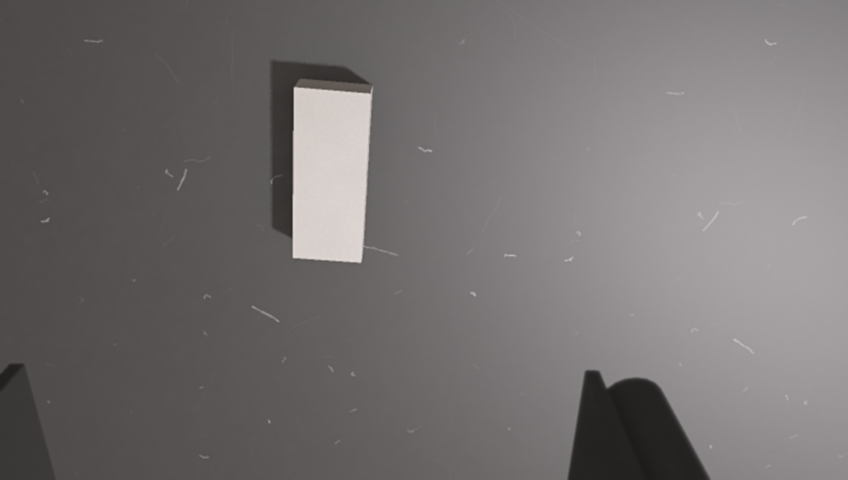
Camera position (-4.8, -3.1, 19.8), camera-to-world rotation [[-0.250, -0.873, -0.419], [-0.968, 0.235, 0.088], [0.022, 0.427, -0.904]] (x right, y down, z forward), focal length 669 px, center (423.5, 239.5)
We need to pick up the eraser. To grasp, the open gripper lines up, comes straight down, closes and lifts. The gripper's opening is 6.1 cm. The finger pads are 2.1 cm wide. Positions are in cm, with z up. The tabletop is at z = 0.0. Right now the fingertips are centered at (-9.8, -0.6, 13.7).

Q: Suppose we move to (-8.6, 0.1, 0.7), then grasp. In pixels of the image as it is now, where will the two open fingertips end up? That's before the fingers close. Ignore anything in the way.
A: (226, 96) and (439, 102)

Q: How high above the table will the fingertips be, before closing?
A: 0.7 cm

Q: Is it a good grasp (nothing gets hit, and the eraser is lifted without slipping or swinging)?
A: Yes

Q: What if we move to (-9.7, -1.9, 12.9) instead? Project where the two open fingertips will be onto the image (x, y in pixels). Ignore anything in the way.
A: (169, 367) and (658, 372)

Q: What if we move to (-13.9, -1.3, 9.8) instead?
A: (283, 454) and (597, 456)
